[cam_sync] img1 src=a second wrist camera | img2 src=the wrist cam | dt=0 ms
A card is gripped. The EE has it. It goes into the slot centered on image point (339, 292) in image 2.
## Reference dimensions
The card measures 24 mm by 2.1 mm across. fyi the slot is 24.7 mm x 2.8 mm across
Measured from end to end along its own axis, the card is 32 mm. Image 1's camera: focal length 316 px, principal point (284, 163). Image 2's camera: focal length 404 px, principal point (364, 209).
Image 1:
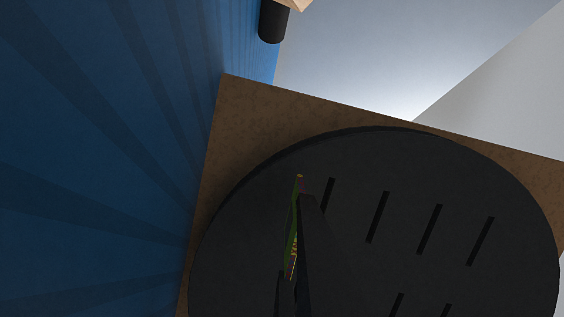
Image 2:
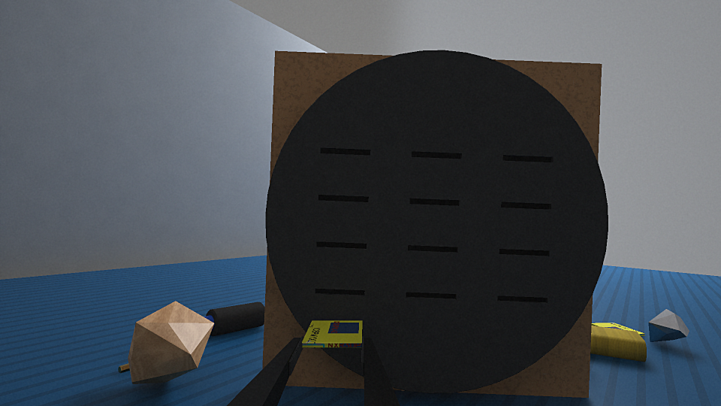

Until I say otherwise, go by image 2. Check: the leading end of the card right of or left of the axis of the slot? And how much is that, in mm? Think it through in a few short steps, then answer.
Leading end at (337, 322), slot at (339, 292)
Gap along the axis ≈ 5.8 mm
Pushed straight in, it lands at (337, 319)
Its miss has a component of 1.8 px left
Scale that way ≈ 2.03 px/mm
Offset = 1.8 / 2.03 = 0.9 mm
So: 0.9 mm left

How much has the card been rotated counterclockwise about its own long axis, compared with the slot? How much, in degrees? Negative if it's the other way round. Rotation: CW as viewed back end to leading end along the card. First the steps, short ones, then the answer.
Across its leading end, its midline runs from (312, 322) to (362, 322)
Matched to the slot, that would run from (312, 321) to (362, 323)
So it's rolled about 2° counterclockwise
So: 2

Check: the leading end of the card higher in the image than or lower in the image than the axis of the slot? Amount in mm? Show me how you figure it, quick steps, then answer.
Leading end at (337, 322), slot at (339, 292)
Gap along the axis ≈ 5.8 mm
Pushed straight in, it lands at (337, 319)
Its miss has a component of 27.2 px down in the image
Scale that way ≈ 2.04 px/mm
Offset = 27.2 / 2.04 = 13.3 mm
So: 13.3 mm lower

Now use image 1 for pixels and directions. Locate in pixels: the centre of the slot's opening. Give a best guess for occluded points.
(323, 205)

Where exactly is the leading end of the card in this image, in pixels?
(292, 202)

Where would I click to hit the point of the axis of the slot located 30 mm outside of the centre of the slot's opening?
(334, 243)

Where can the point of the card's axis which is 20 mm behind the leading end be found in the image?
(294, 227)

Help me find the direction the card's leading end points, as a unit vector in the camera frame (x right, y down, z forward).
[0.00, -0.29, 0.96]

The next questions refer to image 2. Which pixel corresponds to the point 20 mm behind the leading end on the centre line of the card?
(334, 335)

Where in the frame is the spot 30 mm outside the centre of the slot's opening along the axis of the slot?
(335, 306)

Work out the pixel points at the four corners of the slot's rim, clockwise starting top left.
(314, 288), (364, 290), (364, 296), (314, 294)

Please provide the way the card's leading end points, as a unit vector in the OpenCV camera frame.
[0.00, 0.00, 1.00]

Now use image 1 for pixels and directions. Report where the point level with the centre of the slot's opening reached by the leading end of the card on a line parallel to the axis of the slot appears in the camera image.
(292, 196)
